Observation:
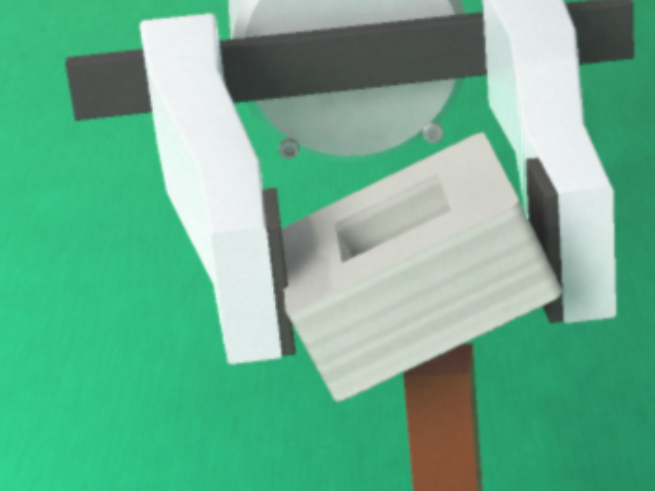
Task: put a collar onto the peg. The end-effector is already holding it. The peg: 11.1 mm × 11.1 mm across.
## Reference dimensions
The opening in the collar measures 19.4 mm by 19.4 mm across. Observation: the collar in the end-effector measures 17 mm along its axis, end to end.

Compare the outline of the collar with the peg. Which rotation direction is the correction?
Clockwise
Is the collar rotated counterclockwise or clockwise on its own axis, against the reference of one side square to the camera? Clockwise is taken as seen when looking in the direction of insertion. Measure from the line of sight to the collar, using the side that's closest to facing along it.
clockwise
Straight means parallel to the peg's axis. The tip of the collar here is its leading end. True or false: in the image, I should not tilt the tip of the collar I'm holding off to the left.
False
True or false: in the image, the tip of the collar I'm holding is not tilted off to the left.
True
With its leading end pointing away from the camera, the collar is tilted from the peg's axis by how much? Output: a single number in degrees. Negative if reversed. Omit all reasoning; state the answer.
-2
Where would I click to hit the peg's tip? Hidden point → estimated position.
(438, 359)
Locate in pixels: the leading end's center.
(434, 303)
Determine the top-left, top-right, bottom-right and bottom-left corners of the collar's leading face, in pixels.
(322, 309), (522, 213), (564, 296), (335, 405)
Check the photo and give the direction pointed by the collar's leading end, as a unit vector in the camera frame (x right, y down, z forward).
[0.43, 0.84, 0.33]
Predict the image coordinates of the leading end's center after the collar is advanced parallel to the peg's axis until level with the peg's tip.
(438, 356)
